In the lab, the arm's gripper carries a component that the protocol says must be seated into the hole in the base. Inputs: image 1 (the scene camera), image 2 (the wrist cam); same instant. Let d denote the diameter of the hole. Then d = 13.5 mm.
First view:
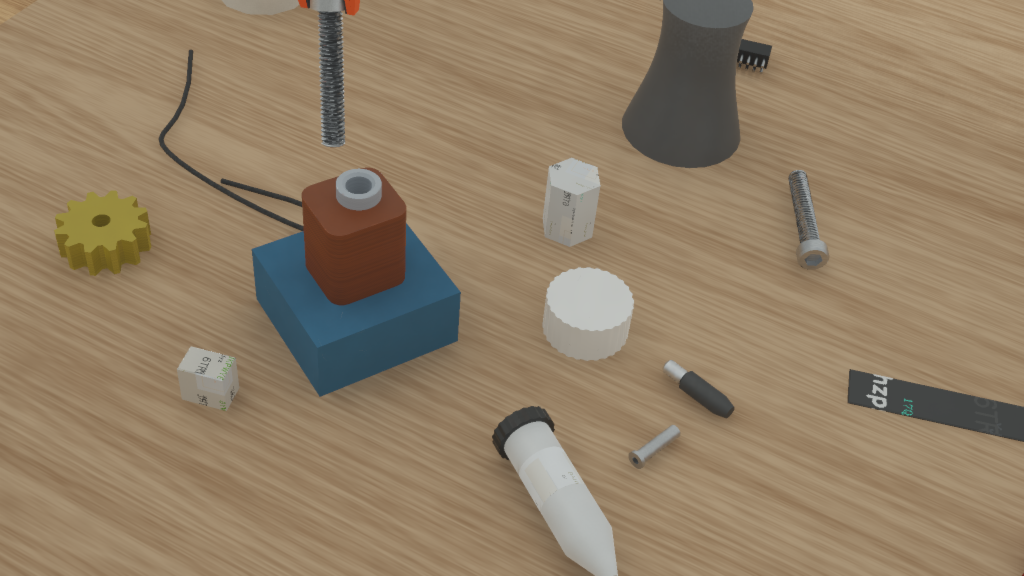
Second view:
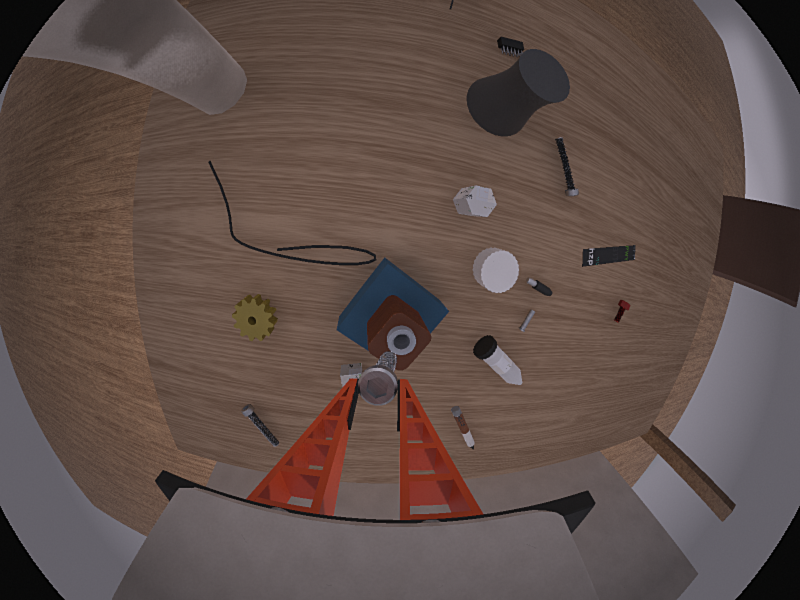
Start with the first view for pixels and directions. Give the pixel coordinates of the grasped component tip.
(333, 143)

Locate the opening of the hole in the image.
(358, 183)

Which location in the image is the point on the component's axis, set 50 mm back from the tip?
(330, 42)

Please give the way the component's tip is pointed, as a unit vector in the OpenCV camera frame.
[-0.03, 0.91, 0.41]

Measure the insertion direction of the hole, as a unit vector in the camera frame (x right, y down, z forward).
[-0.07, 0.69, 0.72]

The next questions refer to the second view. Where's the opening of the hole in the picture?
(402, 342)

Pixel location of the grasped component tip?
(388, 358)

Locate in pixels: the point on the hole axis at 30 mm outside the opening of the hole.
(407, 361)

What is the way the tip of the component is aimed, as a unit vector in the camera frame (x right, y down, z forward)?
[0.03, 0.03, 1.00]

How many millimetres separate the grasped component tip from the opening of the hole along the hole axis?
22 mm

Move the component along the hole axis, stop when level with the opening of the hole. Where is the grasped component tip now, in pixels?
(386, 345)

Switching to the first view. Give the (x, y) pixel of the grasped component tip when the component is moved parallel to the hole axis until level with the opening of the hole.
(334, 178)

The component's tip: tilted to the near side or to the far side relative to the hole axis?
near side

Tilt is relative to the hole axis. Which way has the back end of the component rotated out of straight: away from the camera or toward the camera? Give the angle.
Away from the camera, 22°

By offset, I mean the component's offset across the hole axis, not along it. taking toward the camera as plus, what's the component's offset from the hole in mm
-4 mm
